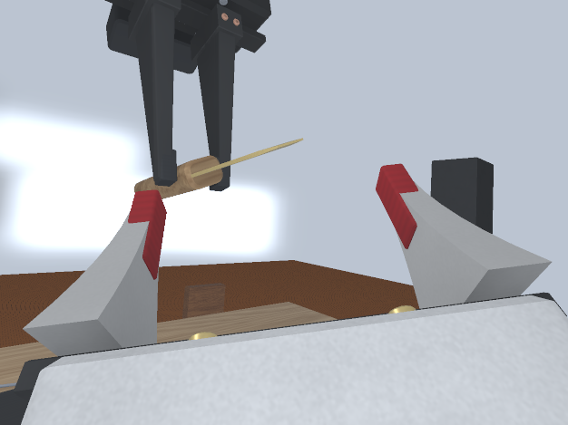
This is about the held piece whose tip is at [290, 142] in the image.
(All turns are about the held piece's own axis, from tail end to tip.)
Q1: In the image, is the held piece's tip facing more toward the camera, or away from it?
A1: toward

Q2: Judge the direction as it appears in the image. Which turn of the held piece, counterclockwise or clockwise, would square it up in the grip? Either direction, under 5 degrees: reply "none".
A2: clockwise

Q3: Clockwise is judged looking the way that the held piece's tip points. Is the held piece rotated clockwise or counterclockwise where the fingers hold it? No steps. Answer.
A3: clockwise

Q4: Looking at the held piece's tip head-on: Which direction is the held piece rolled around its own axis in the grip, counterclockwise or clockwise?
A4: counterclockwise
